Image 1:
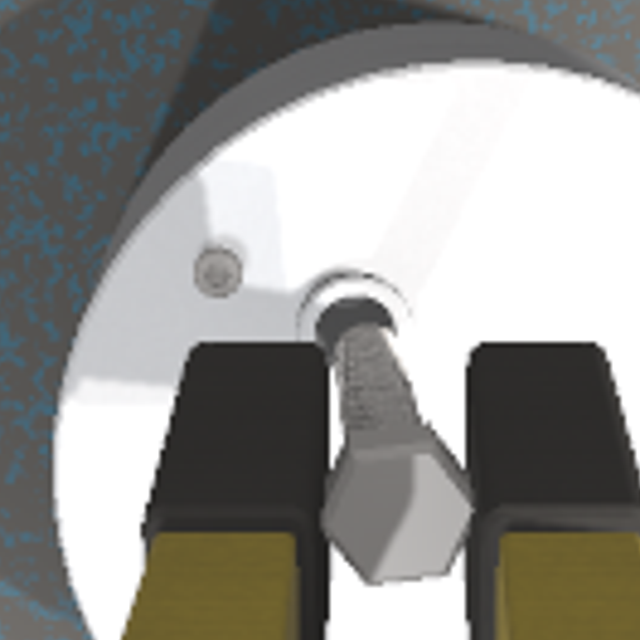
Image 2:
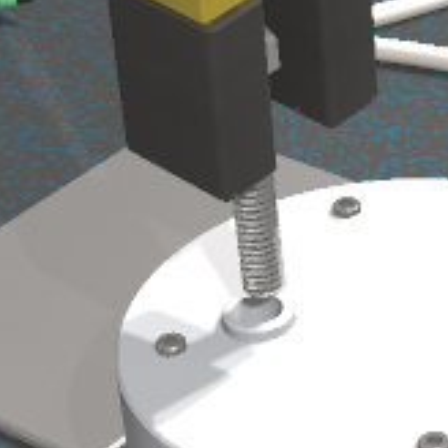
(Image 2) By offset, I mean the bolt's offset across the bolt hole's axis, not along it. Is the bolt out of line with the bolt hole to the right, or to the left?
right

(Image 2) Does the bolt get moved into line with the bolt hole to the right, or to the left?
left

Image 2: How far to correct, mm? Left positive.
1.3 mm
